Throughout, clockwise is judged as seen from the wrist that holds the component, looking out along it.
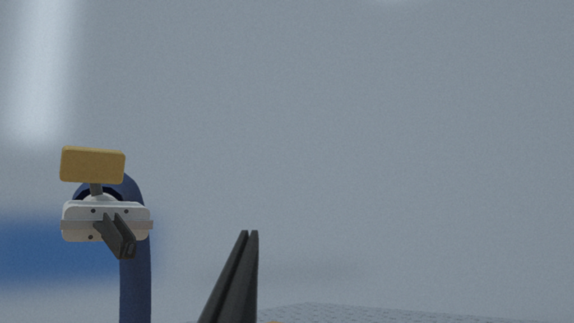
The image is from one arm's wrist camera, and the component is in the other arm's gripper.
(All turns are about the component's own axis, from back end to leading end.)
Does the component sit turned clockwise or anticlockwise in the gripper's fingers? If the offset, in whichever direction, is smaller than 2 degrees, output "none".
Anticlockwise
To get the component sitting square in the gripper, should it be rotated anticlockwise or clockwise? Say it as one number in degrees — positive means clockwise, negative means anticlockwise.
15
